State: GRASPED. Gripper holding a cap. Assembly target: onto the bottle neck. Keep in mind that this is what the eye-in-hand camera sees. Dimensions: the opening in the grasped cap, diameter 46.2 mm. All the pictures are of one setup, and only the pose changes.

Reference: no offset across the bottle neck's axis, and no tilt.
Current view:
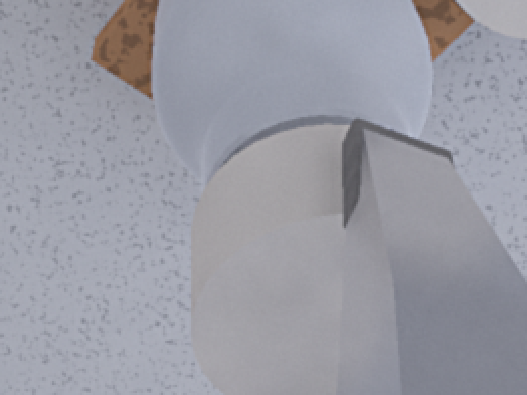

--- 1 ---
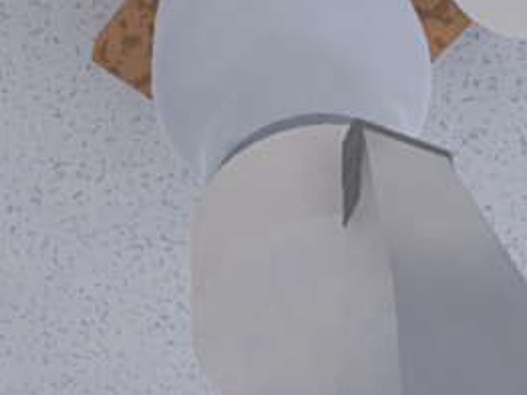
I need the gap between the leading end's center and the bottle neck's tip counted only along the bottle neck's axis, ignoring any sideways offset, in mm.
8.7 mm

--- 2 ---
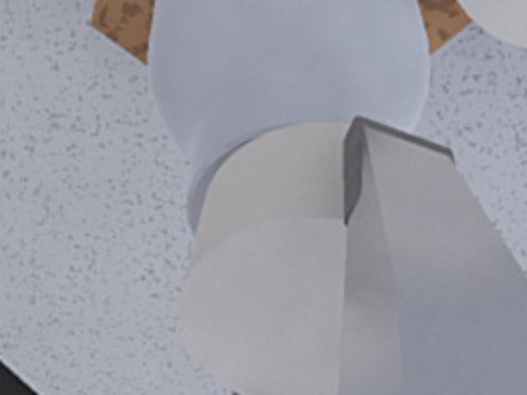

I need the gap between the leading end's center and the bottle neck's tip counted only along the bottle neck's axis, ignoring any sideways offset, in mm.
9.3 mm

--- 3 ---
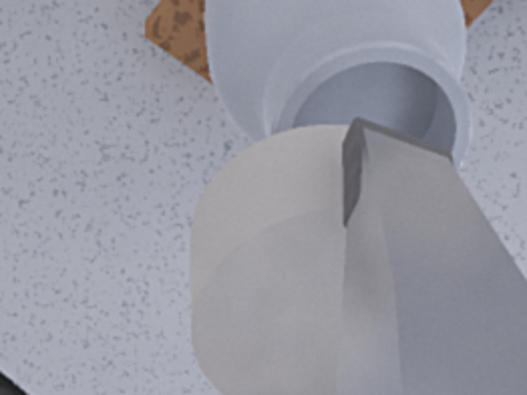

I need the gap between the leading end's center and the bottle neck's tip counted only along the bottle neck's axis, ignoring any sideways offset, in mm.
26.9 mm

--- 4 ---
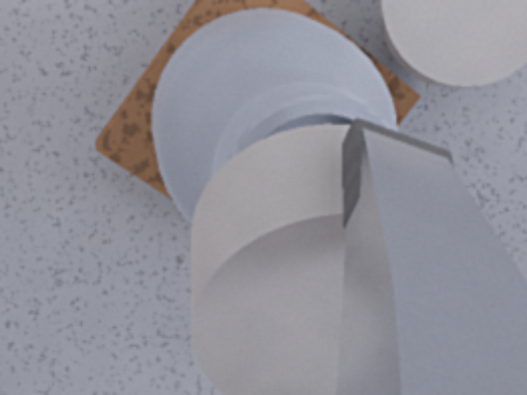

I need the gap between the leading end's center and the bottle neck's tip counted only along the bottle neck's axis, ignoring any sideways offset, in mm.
32.4 mm

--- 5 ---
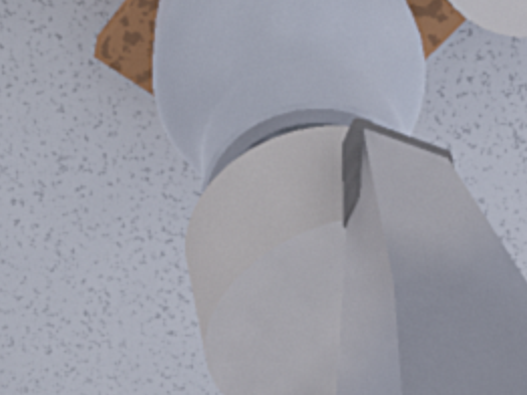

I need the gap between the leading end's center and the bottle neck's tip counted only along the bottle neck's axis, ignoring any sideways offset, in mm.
14.7 mm

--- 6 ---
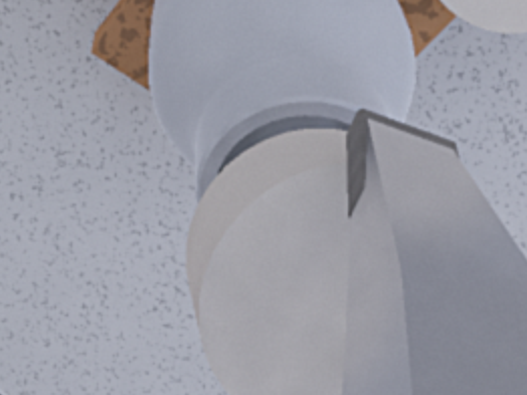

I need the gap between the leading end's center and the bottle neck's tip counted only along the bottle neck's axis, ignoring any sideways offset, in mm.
20.2 mm
